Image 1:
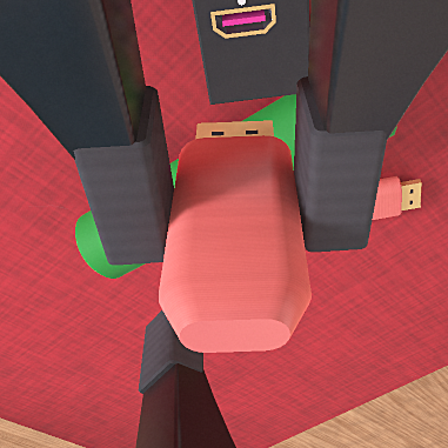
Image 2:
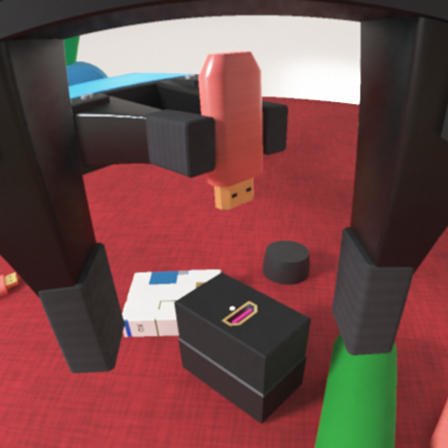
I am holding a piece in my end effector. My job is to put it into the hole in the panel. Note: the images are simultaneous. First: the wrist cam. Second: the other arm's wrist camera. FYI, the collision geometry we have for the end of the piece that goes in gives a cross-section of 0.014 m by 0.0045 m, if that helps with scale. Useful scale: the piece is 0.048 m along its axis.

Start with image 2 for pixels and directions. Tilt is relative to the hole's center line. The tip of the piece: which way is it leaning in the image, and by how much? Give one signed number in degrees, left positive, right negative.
-2°

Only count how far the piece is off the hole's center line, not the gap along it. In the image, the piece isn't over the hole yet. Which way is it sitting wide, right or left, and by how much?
Left, 1.4 mm

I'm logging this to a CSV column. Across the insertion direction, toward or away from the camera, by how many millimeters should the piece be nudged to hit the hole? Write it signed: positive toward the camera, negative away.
-4.3

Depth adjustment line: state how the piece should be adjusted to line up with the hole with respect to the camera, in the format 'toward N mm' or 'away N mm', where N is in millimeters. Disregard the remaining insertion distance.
away 4.3 mm

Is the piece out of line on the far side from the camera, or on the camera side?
On the camera side, 4.3 mm.

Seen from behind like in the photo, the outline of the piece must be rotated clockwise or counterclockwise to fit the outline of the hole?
counterclockwise

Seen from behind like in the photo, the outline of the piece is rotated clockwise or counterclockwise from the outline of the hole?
clockwise

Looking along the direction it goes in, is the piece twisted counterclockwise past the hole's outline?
No.
